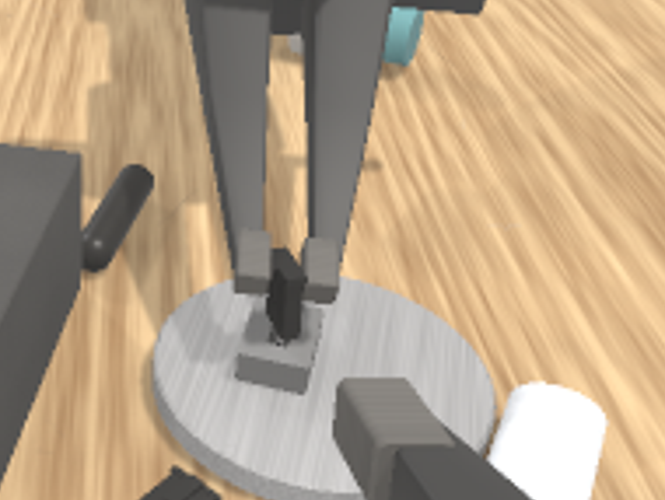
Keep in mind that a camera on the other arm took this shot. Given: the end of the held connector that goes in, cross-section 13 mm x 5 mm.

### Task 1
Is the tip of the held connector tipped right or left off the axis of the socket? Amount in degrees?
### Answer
3° right

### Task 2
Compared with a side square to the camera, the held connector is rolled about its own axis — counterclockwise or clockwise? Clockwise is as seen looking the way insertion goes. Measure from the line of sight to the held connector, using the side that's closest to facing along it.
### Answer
Counterclockwise

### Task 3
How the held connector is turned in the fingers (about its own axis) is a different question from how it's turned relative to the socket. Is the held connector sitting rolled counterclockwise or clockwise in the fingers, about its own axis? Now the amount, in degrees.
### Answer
Can't tell exactly from this view: somewhere between 7° counterclockwise and 35° counterclockwise. A closer look or another angle would help.

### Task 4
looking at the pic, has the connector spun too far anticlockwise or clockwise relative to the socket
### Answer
anticlockwise
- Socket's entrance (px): [281, 330]
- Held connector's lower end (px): [282, 325]
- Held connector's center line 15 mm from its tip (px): [285, 279]
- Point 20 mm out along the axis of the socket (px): [290, 269]
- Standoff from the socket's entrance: 1.3 mm
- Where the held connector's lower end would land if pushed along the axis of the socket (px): [281, 329]
